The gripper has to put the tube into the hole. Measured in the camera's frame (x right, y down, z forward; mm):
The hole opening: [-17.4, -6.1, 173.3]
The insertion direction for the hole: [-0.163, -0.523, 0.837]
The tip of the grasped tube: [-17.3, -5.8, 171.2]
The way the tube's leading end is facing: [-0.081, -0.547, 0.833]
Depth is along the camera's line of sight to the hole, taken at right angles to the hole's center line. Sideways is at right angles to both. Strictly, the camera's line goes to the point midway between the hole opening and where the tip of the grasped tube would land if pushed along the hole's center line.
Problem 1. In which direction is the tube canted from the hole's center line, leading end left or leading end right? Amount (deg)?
5° right
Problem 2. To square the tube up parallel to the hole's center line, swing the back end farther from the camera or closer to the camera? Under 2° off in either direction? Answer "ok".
ok
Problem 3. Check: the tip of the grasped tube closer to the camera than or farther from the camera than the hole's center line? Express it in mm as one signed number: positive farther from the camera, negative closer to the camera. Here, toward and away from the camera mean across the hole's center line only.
-0.8
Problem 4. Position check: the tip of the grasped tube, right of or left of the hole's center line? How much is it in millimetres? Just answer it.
0.1 mm left
